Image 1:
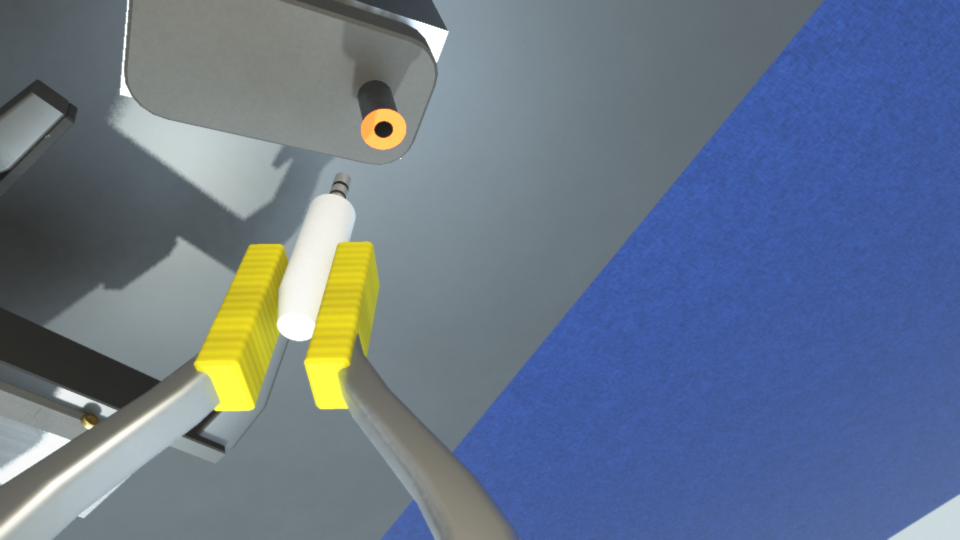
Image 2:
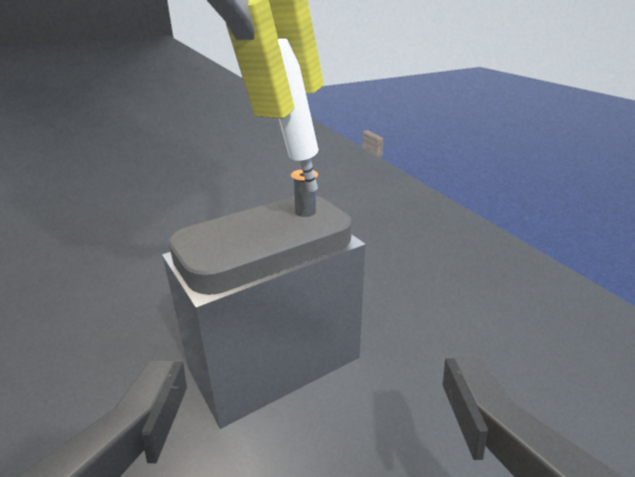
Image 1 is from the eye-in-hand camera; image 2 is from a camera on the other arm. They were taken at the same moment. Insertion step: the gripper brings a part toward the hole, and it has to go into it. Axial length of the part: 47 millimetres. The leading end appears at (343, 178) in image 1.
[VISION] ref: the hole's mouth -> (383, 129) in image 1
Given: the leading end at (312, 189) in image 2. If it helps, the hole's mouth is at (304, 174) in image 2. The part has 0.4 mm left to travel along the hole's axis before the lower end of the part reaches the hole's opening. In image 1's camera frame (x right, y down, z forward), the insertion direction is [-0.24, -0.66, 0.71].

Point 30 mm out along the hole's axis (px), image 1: (406, 214)
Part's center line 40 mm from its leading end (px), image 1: (305, 299)
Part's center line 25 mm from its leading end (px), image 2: (295, 119)
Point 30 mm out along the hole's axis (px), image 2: (301, 87)
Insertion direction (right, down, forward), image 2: [0.02, 0.86, 0.52]
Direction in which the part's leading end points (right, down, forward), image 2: [0.21, 0.75, 0.63]
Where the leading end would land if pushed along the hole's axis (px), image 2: (312, 191)
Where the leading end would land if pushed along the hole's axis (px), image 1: (343, 177)
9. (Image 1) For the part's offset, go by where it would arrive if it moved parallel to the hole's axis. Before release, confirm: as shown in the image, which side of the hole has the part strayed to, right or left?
Left
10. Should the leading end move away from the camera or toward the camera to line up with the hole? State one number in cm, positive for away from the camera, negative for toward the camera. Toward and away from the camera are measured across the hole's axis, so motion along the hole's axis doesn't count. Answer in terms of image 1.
-1.0
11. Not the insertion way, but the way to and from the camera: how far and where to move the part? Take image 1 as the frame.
10 mm closer to the camera
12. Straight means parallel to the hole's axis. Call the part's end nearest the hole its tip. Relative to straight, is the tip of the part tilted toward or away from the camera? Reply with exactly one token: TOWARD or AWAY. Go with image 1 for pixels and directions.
AWAY
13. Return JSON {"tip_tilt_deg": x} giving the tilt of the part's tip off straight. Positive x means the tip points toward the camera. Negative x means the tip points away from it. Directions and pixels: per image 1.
{"tip_tilt_deg": -4.9}
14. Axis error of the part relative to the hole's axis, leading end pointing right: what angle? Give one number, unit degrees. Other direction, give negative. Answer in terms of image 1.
13.0
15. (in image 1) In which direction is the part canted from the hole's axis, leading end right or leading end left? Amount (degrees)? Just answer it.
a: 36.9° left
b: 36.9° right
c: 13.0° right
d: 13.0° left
c
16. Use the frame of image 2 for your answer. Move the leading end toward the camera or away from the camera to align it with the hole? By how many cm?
Away, 1.4 cm
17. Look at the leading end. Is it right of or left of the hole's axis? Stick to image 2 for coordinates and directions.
Right
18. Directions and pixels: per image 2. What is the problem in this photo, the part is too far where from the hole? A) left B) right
B
